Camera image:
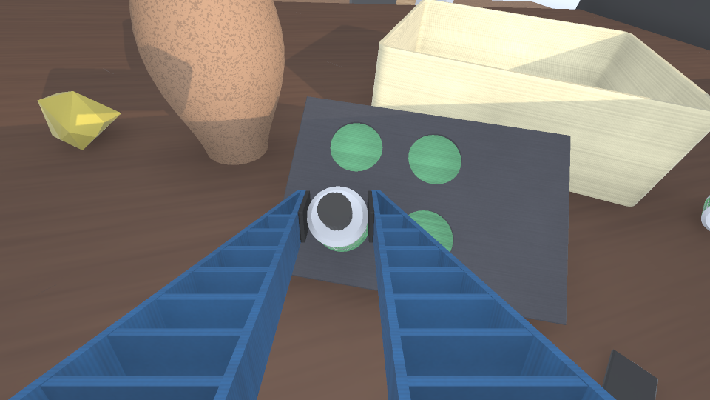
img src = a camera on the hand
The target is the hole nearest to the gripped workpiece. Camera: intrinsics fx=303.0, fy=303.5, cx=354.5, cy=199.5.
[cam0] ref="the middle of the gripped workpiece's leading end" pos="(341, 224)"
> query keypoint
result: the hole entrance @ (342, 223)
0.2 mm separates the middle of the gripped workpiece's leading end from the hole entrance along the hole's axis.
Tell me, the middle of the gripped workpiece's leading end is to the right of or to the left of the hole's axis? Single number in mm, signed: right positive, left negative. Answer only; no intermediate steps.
0
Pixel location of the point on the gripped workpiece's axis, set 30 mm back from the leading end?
(335, 212)
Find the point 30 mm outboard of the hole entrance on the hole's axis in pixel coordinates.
(337, 211)
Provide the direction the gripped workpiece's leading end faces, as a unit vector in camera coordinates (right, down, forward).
[0.02, 0.22, 0.98]
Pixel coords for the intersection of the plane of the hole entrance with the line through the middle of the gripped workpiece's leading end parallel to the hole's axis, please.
(341, 224)
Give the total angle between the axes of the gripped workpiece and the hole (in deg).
0°
